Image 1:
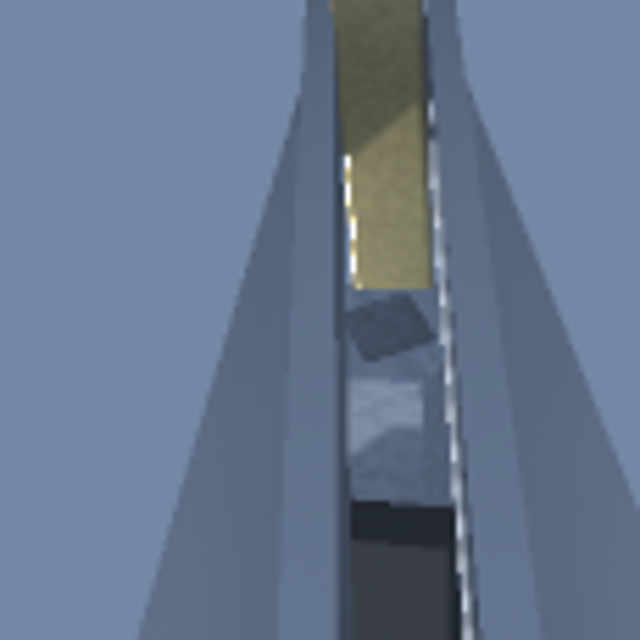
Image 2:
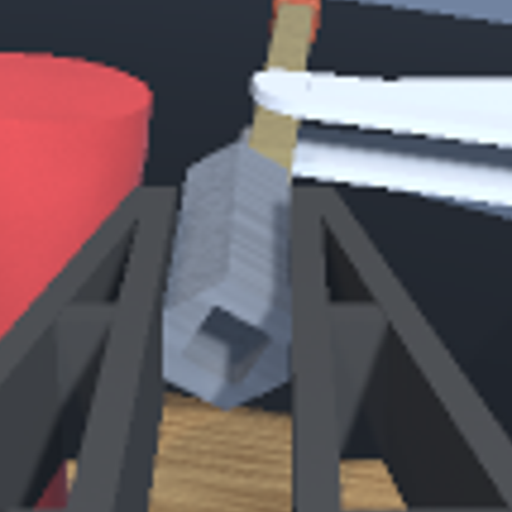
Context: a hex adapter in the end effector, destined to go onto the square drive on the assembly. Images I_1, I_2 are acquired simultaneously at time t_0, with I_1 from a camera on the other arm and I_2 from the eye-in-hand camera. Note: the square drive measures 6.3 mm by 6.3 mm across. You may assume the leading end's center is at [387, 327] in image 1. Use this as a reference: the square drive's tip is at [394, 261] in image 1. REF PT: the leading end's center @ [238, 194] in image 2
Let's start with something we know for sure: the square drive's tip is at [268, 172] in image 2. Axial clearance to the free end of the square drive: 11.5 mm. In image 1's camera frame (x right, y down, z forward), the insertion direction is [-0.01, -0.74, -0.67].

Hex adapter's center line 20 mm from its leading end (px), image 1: [396, 481]
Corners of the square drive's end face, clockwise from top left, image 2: [247, 147], [294, 153], [289, 197], [242, 190]
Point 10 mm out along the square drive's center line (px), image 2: [263, 202]
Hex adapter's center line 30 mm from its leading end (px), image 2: [229, 310]
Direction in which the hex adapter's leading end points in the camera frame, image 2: [0.00, -0.31, 0.95]
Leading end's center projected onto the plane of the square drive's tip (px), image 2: [245, 160]
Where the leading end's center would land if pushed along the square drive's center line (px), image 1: [380, 233]

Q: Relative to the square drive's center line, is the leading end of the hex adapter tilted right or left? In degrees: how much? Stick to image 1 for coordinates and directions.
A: Right, 0.5°

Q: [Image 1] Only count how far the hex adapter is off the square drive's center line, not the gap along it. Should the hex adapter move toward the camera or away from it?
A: toward

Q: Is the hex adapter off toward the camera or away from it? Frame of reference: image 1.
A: away

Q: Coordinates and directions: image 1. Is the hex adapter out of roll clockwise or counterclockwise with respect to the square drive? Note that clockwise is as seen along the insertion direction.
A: Clockwise

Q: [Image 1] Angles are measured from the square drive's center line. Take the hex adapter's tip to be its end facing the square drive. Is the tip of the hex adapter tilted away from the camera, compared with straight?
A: Yes
